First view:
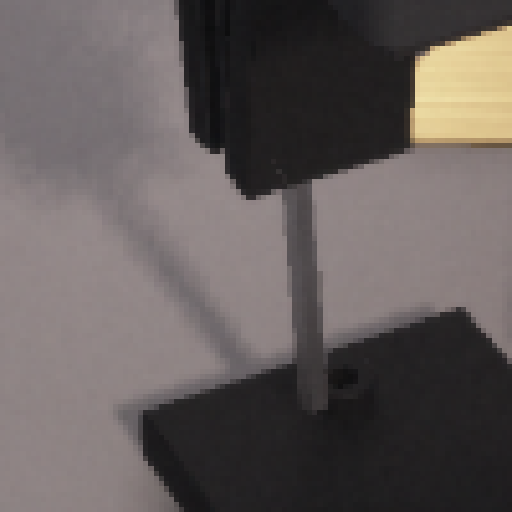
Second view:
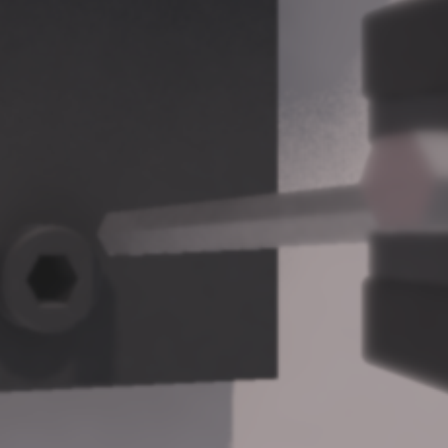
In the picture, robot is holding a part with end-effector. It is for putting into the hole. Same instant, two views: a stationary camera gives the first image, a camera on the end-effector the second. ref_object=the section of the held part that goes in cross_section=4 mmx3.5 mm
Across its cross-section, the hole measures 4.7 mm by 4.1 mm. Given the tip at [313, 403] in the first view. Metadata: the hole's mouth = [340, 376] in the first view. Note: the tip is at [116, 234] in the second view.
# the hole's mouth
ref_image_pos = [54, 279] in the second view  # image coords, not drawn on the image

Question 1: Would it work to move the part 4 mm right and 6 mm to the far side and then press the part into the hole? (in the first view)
Not yet. Tilt the part's back end 5.5° to the far side, pivoting on its tip. Then make that move, and guide it straight in.
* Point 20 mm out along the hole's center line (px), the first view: [334, 248]
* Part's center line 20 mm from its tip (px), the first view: [304, 284]
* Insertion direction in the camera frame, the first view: [-0.01, 0.85, 0.52]
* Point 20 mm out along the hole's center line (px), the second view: [178, 302]
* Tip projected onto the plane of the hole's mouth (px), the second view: [114, 233]
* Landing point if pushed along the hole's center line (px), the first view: [314, 405]

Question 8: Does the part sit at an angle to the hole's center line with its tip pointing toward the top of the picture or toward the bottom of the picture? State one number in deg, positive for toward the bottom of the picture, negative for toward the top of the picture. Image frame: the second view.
5.0

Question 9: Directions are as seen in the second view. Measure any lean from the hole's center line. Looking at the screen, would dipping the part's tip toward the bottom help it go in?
No
